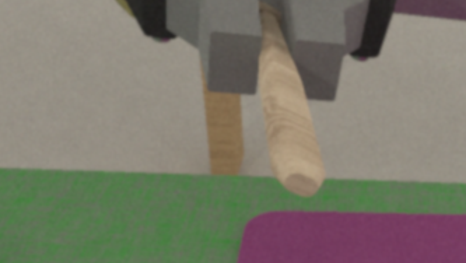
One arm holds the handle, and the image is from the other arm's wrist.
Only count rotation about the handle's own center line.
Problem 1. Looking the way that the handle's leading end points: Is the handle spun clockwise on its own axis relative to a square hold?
no
